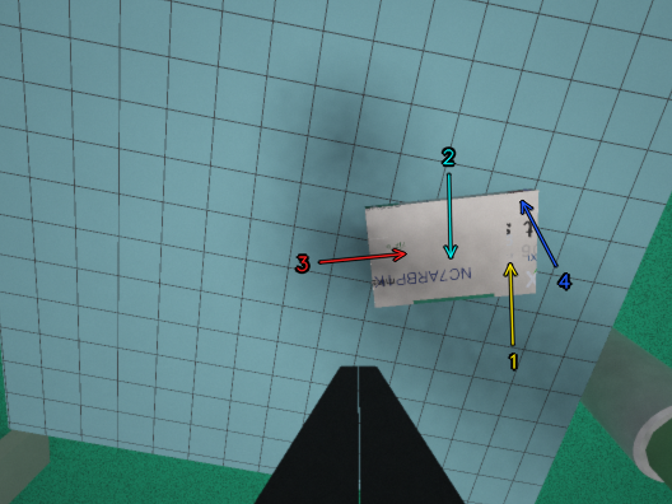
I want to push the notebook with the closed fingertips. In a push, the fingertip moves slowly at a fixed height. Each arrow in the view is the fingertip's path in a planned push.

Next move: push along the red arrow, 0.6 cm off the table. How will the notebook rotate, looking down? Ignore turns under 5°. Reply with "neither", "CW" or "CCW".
neither
